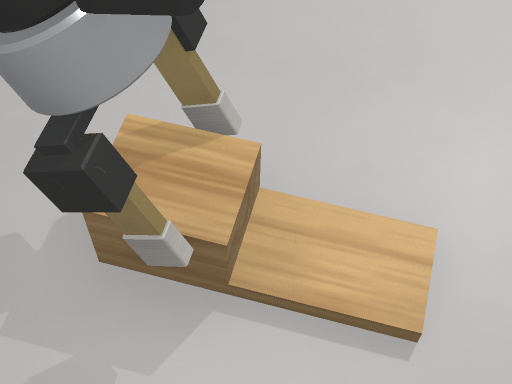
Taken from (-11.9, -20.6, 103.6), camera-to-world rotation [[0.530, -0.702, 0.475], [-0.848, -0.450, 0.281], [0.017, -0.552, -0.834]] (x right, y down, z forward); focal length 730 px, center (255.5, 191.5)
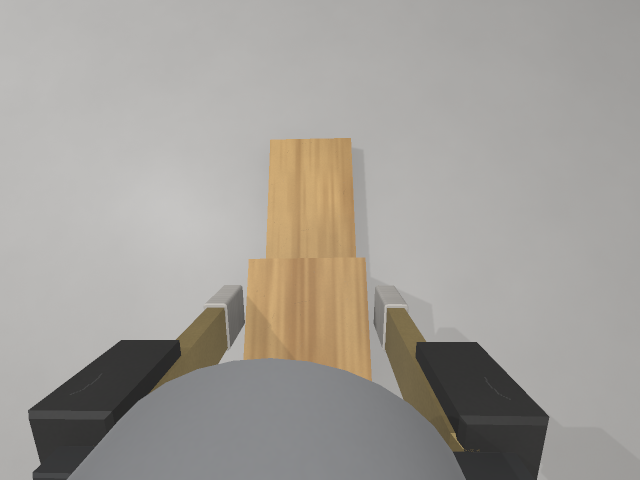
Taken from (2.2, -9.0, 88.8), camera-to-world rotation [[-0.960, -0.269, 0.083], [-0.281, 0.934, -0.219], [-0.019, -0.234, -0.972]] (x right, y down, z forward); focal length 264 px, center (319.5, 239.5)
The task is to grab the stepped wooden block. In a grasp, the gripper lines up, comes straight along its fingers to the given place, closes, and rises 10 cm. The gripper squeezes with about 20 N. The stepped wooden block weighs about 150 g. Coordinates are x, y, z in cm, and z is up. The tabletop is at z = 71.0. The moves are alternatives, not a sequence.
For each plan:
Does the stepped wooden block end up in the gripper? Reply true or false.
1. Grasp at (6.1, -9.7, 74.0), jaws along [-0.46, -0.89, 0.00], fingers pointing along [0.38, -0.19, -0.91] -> false
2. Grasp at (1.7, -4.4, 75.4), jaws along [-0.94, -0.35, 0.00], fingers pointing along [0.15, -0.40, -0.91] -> true
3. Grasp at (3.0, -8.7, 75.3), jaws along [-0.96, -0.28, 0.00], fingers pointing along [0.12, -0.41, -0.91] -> true
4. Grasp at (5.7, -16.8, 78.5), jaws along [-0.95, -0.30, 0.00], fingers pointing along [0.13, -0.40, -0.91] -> false
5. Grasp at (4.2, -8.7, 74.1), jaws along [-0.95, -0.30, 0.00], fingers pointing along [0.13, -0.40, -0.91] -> false
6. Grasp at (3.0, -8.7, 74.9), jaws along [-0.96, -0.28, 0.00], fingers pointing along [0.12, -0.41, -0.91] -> true
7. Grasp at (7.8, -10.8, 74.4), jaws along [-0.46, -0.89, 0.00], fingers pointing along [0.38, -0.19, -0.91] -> false
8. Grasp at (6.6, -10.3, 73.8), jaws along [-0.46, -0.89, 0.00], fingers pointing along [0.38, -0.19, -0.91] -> false
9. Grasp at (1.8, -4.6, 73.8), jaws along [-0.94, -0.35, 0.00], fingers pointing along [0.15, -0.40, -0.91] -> true
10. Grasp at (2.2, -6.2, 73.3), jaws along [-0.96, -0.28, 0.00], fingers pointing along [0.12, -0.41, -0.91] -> true
